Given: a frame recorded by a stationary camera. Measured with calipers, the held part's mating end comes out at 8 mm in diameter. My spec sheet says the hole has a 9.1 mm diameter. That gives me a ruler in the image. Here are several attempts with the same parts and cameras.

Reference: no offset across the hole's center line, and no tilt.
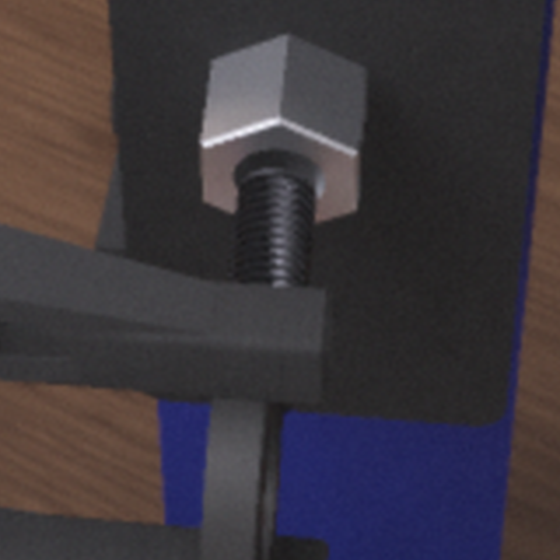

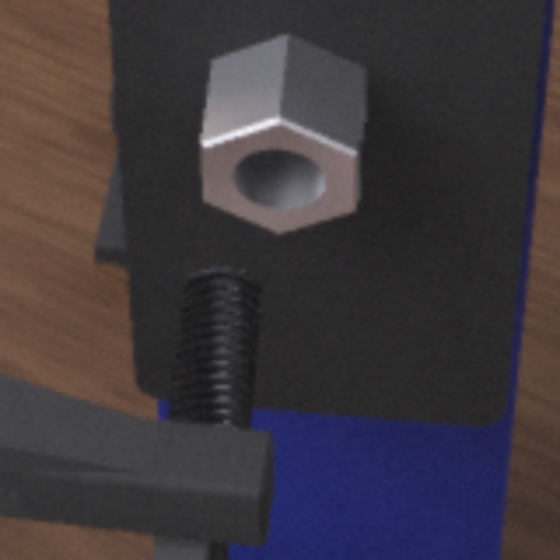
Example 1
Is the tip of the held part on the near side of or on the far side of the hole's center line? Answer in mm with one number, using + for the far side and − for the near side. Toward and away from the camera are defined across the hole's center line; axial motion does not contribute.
3.0

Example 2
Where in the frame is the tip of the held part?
(223, 287)

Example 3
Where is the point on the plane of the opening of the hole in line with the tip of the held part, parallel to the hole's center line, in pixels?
(235, 193)

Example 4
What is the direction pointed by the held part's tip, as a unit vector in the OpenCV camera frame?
[0.17, -0.83, 0.53]

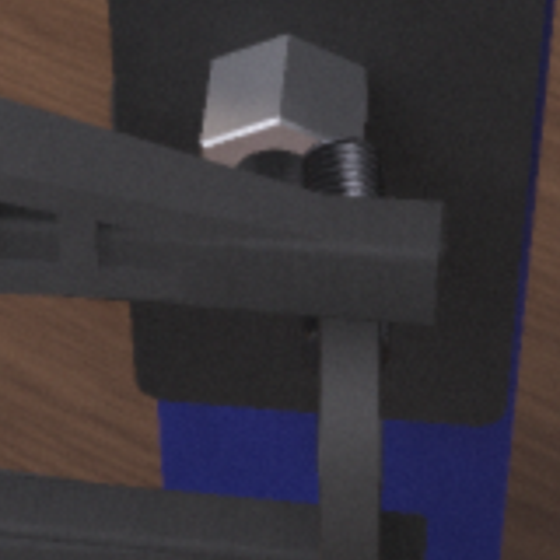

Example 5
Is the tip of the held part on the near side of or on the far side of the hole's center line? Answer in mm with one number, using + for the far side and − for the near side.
-7.8

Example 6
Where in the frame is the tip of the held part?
(341, 164)

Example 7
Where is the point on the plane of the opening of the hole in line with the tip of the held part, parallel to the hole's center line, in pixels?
(344, 134)

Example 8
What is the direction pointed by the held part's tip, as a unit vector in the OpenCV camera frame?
[0.12, -0.67, 0.73]

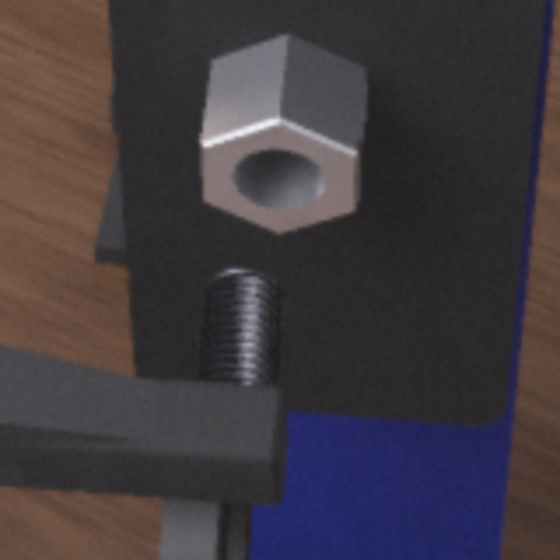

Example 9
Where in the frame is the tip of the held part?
(245, 296)

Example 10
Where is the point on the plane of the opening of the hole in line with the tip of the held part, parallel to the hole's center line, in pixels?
(259, 177)

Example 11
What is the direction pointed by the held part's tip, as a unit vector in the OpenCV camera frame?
[0.21, -0.63, 0.75]

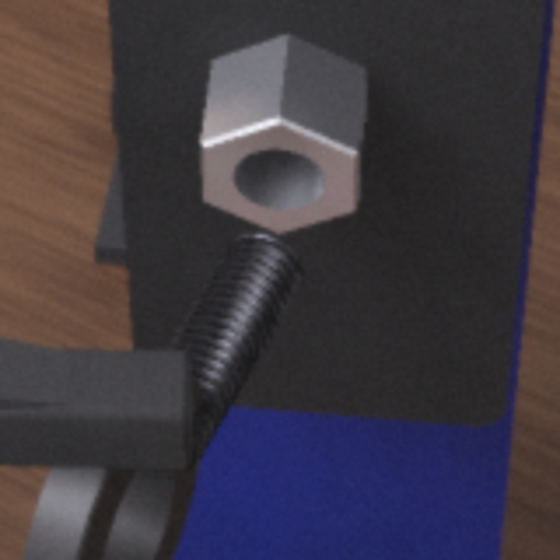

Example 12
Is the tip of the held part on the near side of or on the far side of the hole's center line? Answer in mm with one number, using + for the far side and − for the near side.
0.1

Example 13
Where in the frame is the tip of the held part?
(268, 260)

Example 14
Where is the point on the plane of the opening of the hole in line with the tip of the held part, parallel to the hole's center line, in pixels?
(277, 179)

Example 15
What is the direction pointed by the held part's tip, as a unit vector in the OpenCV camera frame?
[0.49, -0.63, 0.60]

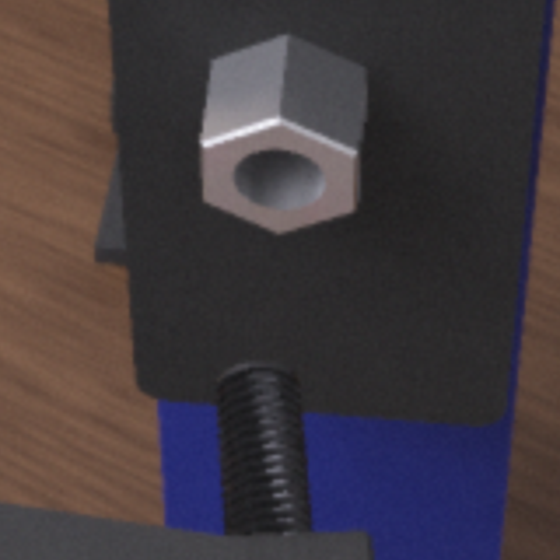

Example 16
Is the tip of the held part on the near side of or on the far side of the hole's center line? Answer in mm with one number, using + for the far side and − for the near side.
-1.8

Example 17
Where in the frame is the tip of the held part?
(257, 383)

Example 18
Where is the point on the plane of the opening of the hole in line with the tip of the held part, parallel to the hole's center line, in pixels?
(282, 168)

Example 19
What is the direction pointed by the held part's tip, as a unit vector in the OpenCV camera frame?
[0.04, -0.77, 0.63]

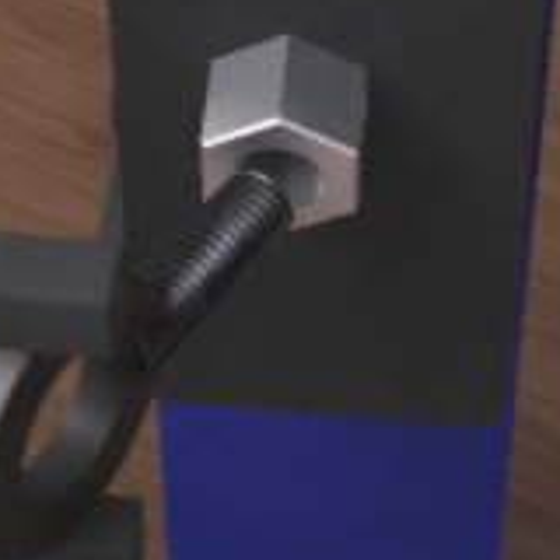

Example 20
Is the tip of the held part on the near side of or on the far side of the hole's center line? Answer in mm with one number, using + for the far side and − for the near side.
0.2

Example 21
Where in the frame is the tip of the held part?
(261, 201)

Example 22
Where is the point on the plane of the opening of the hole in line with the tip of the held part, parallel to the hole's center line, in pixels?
(263, 179)

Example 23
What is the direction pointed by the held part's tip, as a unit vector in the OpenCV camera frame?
[0.63, -0.53, 0.56]

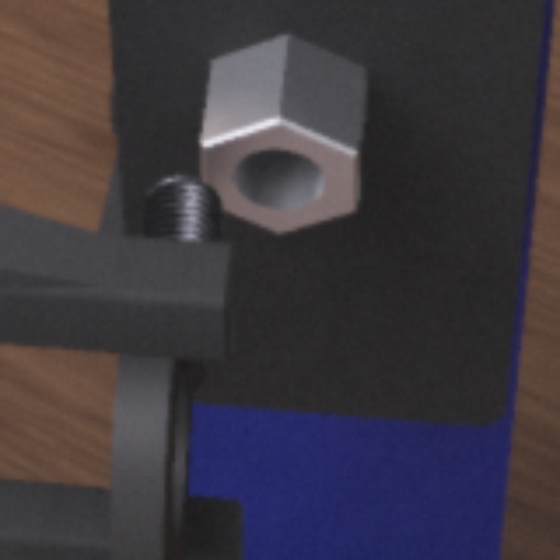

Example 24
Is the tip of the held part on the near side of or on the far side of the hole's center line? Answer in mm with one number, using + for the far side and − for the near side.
2.4

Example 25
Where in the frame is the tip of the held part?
(184, 205)

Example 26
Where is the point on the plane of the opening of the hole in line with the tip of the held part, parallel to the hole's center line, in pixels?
(187, 183)

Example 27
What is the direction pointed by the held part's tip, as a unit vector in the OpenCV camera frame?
[0.18, -0.60, 0.78]
